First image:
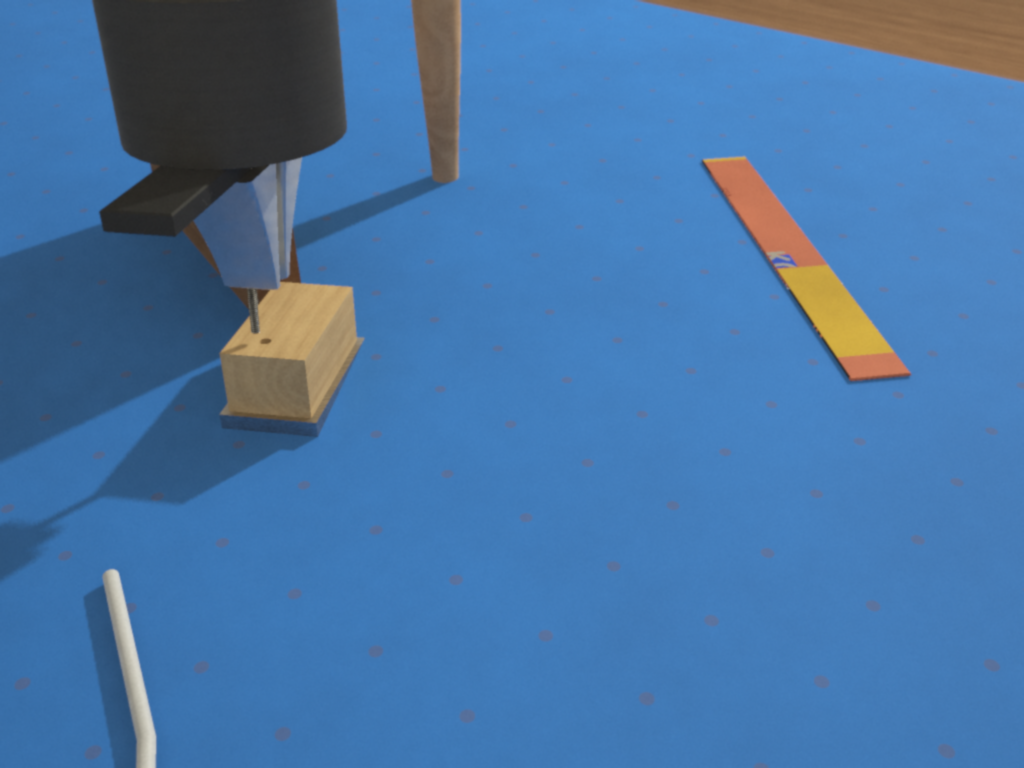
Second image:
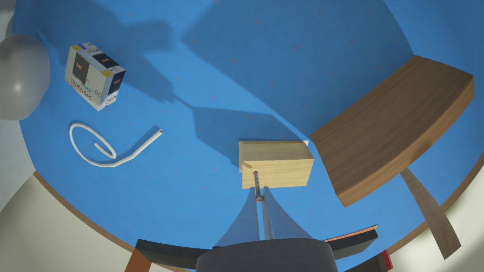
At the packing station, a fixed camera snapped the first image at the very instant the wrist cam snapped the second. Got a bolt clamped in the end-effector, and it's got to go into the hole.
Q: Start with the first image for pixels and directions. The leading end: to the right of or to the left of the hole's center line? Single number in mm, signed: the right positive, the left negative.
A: -2.7
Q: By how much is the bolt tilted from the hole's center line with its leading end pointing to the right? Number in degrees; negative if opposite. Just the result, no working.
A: -3
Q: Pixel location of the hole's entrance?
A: [265, 341]
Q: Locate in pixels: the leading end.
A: [255, 332]
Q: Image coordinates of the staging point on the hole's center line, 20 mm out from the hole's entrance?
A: [257, 286]
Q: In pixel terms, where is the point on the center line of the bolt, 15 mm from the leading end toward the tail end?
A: [252, 290]
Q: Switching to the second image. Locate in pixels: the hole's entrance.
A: [255, 173]
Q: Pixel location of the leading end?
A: [255, 173]
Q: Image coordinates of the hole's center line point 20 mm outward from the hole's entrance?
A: [257, 193]
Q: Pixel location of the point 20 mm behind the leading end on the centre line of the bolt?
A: [258, 194]
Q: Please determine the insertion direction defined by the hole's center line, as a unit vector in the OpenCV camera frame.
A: [0.00, -0.51, 0.86]
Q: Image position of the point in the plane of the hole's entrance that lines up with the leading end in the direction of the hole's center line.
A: [255, 170]
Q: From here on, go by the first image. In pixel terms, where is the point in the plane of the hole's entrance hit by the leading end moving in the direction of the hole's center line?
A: [256, 340]
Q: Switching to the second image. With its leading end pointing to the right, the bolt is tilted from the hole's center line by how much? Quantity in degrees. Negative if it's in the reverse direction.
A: -1
